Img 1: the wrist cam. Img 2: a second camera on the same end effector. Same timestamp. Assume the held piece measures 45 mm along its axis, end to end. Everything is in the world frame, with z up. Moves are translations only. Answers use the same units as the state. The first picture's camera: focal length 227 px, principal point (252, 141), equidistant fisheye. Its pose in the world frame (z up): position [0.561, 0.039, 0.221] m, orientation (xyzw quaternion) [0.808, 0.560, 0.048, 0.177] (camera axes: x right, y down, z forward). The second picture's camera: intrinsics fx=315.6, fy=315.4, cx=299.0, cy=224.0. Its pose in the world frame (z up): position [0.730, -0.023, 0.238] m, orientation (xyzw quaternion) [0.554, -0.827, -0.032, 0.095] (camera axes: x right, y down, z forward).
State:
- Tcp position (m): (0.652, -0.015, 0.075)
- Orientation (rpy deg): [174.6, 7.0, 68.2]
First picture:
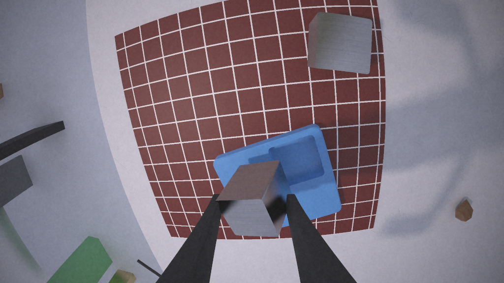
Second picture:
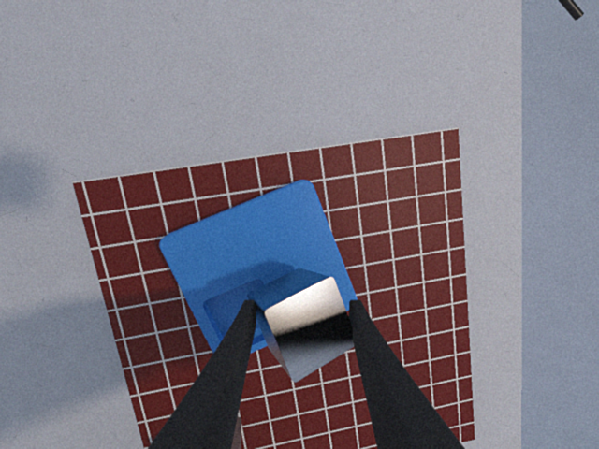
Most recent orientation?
[174.6, 7.0, 68.2]

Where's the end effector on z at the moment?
0.075
